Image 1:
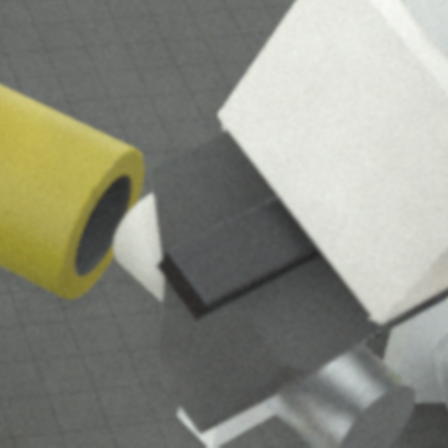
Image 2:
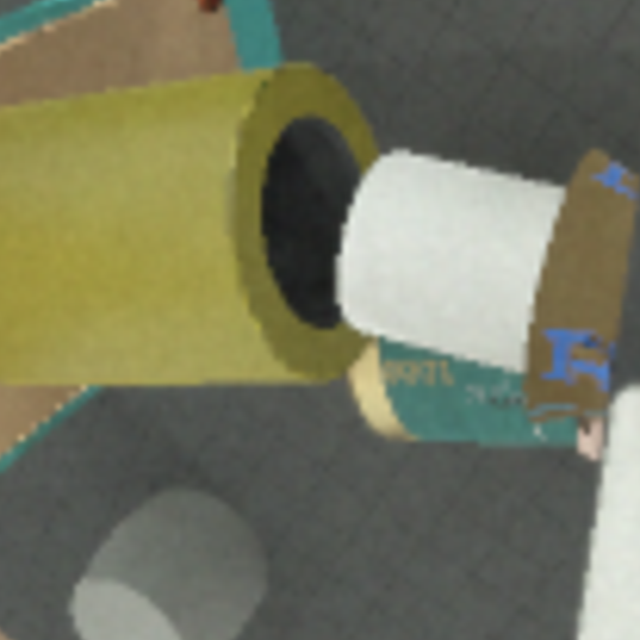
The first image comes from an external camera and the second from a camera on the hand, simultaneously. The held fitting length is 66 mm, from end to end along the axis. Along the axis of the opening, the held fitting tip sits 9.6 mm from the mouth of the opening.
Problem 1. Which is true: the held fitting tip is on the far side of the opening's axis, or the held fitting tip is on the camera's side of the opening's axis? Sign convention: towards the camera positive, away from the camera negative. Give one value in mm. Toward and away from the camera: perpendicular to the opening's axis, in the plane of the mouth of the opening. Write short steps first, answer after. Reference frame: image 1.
Image 1: tip at x=146, y=225, opening at x=103, y=225
Image 2: tip at x=374, y=239, opening at x=319, y=222
Let g be the gap along the axis, d the offset away from image 1's camera, and s the offset downward in image 1
s ≈ -3.9 mm
In image 1 it looks 7.9 mm out along the axis: 0.95 g + 0.3 d = 7.9
In image 2 it looks 2.3 mm across the axis (down is positive): -0.91 d + 0.41 s = 2.3
Solving: g = 9.7 mm, d = -4.3 mm
=> 4.3
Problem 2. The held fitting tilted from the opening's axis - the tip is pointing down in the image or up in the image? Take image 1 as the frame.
Up
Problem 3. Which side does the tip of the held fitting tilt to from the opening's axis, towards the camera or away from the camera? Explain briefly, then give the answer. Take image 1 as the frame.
If it were straight, the held fitting would be seen about 73° from end-on
It's seen about 61° from end-on
Its tail end leans 73 - 61 = 12° towards the camera, so its tip points away from the camera
=> Away
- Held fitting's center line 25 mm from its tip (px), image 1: x=228, y=298
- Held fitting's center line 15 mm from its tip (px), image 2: x=510, y=272
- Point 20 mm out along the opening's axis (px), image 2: x=484, y=208
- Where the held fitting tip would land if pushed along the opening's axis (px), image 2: x=296, y=245
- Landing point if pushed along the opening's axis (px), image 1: x=106, y=205
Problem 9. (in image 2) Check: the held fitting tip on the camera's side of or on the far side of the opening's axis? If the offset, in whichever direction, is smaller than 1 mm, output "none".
Camera's side
